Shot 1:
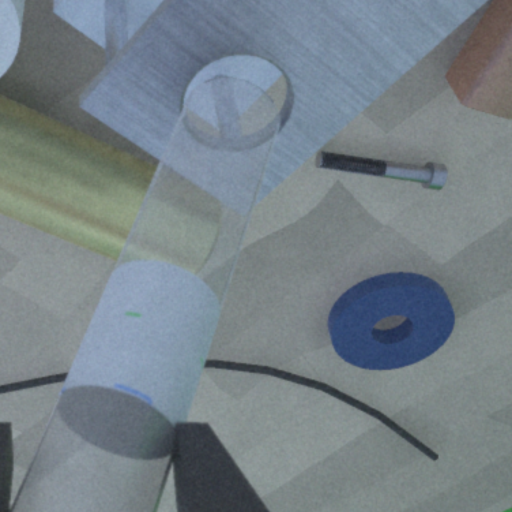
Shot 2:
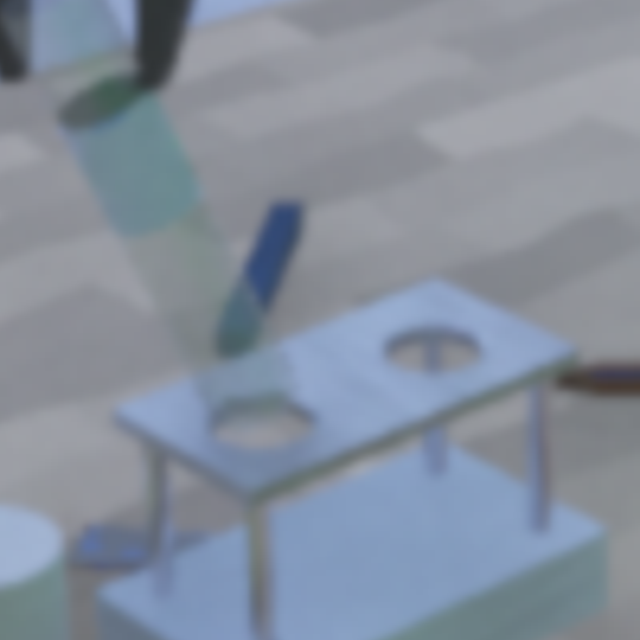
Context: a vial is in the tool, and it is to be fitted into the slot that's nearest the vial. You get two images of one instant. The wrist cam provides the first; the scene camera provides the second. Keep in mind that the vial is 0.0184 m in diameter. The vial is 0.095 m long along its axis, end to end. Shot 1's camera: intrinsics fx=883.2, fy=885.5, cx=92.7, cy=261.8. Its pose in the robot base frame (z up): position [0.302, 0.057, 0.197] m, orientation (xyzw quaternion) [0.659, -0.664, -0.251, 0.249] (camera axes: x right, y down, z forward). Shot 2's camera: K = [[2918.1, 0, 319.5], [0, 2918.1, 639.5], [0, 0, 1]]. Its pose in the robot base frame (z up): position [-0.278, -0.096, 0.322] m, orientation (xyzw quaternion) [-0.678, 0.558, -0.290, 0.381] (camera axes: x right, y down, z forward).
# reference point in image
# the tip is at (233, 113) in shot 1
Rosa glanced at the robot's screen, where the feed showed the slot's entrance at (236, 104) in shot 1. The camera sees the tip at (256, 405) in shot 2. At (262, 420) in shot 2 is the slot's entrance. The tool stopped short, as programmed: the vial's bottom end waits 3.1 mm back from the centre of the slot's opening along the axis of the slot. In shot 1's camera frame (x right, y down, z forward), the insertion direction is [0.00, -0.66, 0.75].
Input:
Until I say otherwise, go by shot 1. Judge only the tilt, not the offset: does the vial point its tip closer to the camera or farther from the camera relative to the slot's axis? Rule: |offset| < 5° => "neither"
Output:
neither

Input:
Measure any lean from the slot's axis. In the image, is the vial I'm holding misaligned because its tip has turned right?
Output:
Yes

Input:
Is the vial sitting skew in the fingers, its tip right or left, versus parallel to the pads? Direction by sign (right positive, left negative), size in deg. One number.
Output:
19
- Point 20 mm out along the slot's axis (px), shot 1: (250, 164)
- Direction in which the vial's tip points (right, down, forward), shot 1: [0.33, -0.73, 0.60]
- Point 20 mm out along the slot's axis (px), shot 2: (258, 328)
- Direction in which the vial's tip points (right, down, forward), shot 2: [0.38, 0.73, 0.56]
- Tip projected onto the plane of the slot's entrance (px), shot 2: (257, 419)
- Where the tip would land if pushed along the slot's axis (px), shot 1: (231, 104)
